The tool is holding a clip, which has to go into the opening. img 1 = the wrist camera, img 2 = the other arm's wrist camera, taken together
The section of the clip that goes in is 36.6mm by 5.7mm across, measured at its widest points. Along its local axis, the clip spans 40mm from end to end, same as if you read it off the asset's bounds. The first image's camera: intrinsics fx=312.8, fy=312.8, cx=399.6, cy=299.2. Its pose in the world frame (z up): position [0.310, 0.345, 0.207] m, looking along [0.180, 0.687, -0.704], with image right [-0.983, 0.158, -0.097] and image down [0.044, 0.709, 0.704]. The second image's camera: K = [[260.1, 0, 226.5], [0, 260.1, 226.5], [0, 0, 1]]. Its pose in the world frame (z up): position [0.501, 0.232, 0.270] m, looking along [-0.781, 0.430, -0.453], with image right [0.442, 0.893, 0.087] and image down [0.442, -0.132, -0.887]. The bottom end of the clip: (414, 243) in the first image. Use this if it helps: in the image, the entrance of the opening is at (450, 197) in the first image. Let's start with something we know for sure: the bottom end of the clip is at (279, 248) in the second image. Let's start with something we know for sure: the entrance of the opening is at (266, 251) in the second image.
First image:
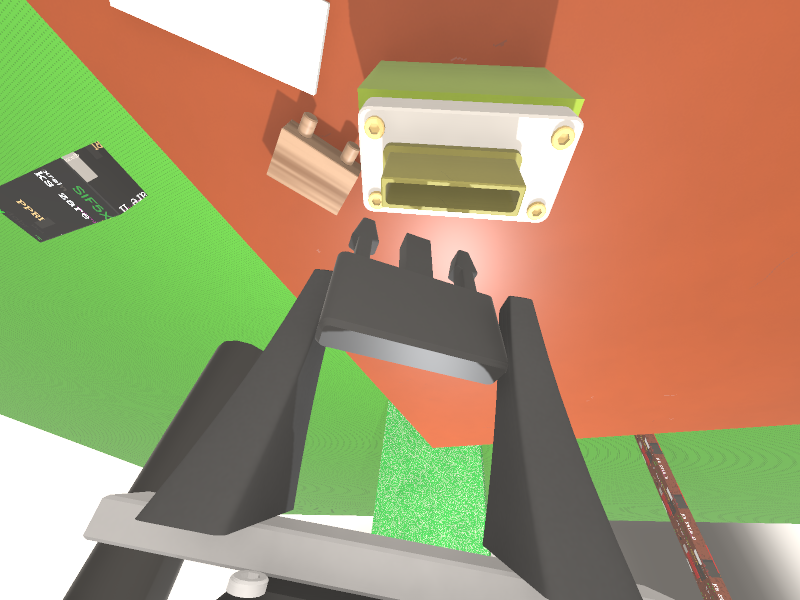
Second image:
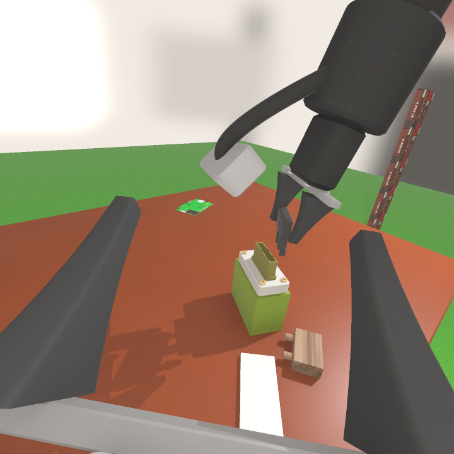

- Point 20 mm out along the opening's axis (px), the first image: (452, 236)
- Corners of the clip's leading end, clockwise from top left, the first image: (363, 216), (469, 253), (460, 266), (357, 233)
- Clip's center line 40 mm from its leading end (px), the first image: (416, 357)
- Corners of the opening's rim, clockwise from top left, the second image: (256, 242), (262, 242), (276, 261), (270, 261)
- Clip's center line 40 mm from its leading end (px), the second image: (285, 213)
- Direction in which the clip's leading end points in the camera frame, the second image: [-0.06, 0.92, 0.39]
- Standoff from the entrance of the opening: 0.87 cm
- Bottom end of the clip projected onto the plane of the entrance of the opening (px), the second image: (278, 255)
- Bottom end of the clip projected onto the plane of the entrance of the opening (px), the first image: (416, 227)
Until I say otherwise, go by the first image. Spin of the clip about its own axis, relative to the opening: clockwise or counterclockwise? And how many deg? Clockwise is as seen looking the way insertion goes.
Clockwise, 19.4°
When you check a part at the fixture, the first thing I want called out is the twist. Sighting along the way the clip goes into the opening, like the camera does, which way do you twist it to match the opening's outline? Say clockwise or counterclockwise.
counterclockwise
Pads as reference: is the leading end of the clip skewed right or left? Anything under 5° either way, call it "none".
Left
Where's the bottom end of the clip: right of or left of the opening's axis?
Left
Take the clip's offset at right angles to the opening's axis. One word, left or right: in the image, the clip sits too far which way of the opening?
left
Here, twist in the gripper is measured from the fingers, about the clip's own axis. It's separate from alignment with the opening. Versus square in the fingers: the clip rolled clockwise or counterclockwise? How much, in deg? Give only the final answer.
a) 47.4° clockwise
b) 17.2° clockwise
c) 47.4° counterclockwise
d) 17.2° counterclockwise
b
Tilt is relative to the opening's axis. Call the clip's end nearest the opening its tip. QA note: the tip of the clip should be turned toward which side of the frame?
Right
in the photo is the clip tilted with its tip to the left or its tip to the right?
left
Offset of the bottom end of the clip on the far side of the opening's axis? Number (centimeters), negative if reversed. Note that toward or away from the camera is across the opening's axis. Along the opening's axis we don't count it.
+1.00
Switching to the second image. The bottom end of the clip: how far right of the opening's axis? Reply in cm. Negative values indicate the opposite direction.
+1.37
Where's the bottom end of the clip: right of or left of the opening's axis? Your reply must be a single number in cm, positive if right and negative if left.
+1.37
